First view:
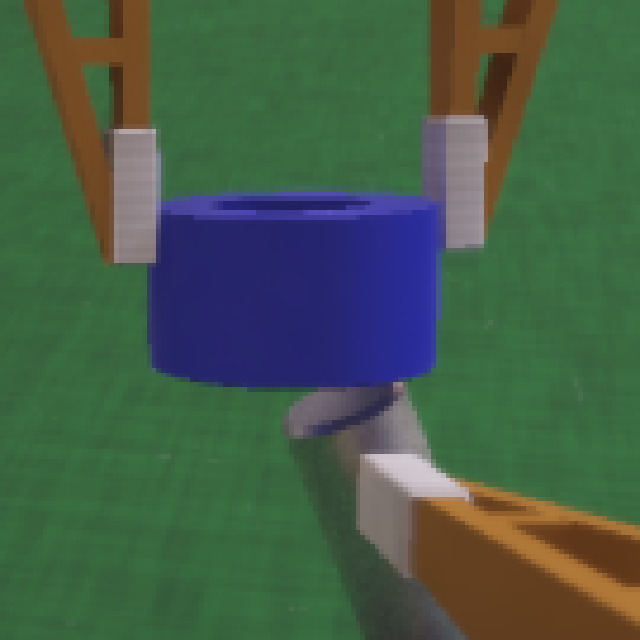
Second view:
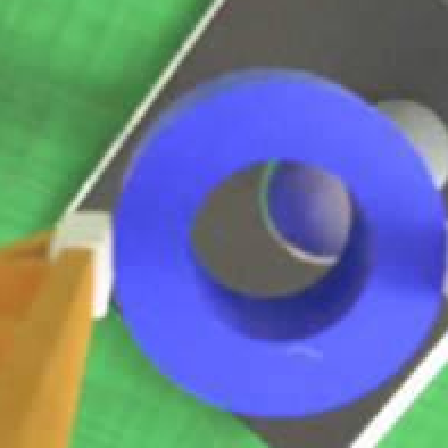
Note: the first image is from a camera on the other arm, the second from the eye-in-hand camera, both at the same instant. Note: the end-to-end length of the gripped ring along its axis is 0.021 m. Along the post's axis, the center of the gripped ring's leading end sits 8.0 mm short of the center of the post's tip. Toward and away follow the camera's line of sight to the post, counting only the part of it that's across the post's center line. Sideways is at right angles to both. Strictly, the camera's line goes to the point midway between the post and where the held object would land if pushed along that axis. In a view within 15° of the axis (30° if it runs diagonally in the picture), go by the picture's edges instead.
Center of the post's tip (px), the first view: (339, 399)
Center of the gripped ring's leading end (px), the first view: (290, 361)
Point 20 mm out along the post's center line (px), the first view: (287, 262)
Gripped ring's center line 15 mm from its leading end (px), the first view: (290, 247)
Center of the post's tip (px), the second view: (321, 200)
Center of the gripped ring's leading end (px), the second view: (267, 216)
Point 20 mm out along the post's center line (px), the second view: (275, 227)
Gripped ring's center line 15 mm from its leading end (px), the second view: (276, 241)
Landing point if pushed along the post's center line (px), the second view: (286, 205)
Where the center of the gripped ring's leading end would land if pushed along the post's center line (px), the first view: (311, 415)
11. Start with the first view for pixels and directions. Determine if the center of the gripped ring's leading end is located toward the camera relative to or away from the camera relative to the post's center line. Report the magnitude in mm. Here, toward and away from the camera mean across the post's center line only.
2.3 mm toward
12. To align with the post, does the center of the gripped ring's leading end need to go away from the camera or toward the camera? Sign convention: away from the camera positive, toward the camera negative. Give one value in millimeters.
2.3
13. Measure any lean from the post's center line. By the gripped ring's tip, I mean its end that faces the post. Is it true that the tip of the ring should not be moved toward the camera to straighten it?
Yes
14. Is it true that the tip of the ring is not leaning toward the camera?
No
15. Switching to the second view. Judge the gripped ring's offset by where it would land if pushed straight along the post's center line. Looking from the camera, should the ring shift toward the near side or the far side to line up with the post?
Near side
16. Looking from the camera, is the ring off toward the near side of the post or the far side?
Far side
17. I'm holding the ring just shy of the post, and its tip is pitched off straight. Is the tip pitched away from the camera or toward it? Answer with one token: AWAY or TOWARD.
AWAY
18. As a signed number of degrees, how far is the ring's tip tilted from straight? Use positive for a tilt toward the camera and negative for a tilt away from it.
-18°
